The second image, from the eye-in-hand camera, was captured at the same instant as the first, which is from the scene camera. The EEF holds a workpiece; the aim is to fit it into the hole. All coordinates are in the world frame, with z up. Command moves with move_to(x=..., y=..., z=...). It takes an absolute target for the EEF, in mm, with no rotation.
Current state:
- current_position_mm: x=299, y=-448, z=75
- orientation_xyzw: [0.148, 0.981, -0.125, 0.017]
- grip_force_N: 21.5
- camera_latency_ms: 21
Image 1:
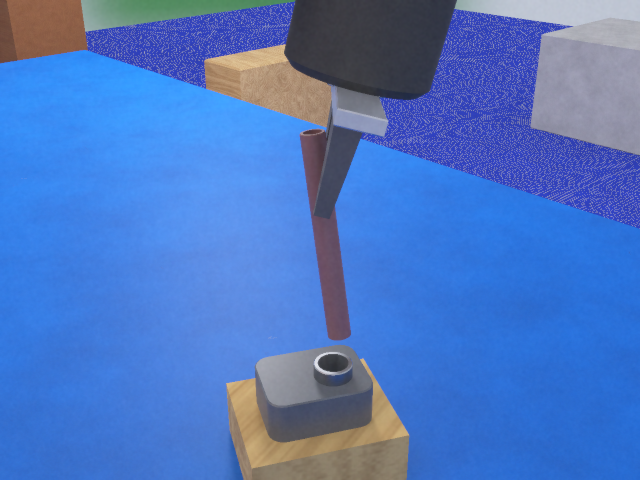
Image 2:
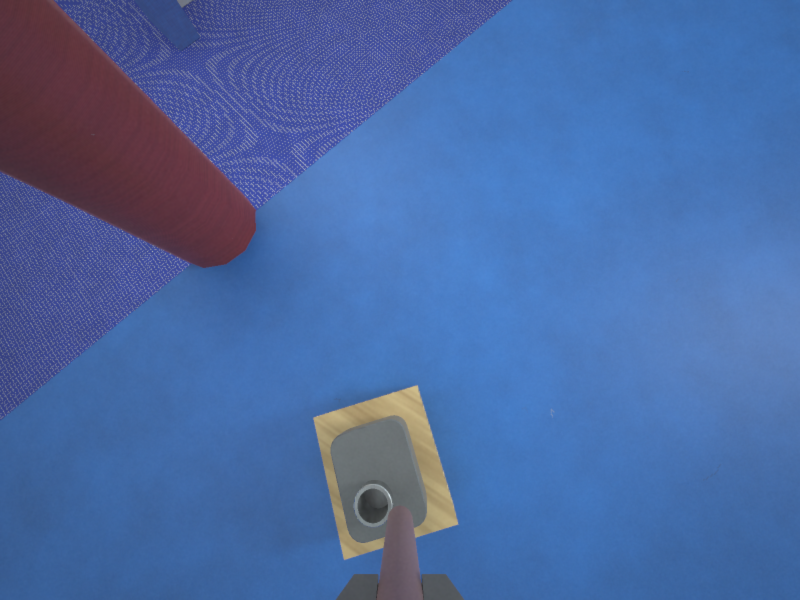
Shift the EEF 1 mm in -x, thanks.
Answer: move_to(x=298, y=-448, z=75)
